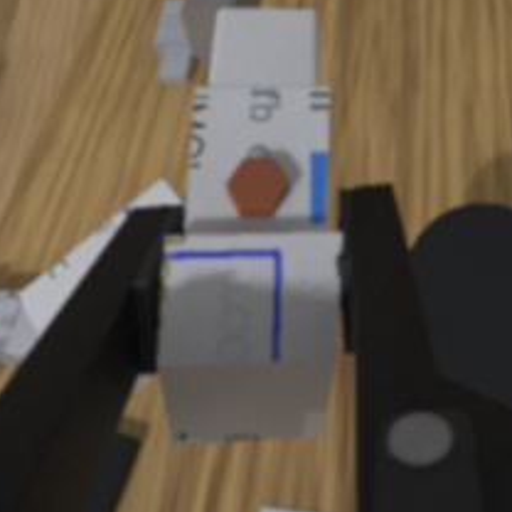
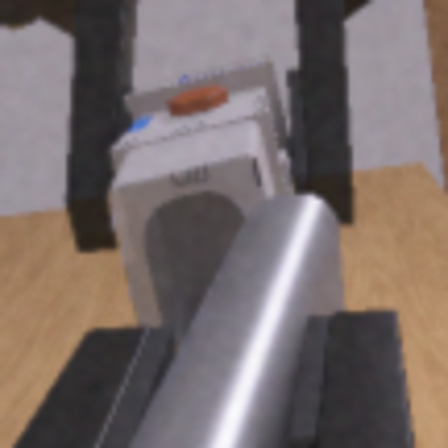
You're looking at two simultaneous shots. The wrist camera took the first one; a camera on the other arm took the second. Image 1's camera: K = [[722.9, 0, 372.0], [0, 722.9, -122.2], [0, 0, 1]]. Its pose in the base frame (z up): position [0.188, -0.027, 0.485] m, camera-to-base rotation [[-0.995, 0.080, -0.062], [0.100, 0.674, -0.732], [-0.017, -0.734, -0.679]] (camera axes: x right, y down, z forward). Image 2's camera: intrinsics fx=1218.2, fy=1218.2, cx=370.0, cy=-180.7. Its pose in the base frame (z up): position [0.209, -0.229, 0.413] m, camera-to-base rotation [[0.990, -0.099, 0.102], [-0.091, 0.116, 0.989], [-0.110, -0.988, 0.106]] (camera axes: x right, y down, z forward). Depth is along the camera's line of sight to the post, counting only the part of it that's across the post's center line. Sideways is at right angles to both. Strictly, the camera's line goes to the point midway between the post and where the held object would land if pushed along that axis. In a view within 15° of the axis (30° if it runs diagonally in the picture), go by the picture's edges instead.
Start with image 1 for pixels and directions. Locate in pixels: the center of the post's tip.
(213, 34)
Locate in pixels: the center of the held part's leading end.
(267, 53)
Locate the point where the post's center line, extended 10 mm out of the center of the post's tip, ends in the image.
(195, 80)
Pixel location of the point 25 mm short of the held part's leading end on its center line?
(259, 194)
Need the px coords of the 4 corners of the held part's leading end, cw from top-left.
(217, 7), (318, 8), (311, 94), (220, 94)
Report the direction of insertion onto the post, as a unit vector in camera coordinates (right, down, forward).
[0.10, -0.56, 0.82]
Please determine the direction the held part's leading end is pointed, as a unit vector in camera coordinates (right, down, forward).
[-0.07, -0.60, 0.80]
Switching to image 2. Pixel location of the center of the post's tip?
(294, 271)
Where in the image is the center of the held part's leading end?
(204, 273)
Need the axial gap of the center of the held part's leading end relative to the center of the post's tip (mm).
2.8
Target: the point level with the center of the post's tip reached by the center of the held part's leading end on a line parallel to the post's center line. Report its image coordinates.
(197, 285)
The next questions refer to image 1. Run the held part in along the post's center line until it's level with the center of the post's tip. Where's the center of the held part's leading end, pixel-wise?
(271, 40)
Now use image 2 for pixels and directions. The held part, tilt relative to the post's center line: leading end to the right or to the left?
right
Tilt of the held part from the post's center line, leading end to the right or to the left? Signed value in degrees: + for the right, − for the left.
7
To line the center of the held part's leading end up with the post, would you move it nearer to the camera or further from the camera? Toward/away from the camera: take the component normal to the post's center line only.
nearer
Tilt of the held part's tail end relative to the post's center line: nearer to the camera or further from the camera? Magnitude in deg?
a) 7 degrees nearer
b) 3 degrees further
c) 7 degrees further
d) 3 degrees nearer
c
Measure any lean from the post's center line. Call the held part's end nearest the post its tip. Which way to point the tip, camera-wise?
Away from the camera.
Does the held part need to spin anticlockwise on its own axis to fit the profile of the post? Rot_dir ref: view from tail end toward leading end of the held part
yes
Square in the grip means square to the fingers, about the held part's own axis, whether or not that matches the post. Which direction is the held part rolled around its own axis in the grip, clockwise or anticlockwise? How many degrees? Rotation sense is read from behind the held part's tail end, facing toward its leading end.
8 degrees clockwise
